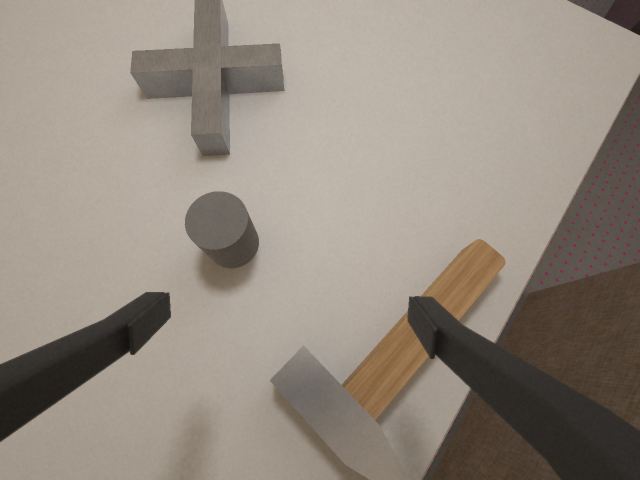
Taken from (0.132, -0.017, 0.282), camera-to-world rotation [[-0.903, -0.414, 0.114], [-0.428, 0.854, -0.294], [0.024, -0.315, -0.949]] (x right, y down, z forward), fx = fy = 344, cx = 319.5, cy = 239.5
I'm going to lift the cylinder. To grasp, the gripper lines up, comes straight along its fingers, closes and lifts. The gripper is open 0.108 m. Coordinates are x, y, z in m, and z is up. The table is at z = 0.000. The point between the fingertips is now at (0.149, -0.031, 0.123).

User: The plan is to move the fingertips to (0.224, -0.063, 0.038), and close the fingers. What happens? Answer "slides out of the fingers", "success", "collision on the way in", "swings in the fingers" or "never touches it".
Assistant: success

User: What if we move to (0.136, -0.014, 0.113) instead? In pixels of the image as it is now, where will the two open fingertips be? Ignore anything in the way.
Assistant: (182, 354) and (415, 357)

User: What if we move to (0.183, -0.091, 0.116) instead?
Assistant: (184, 178) and (384, 182)
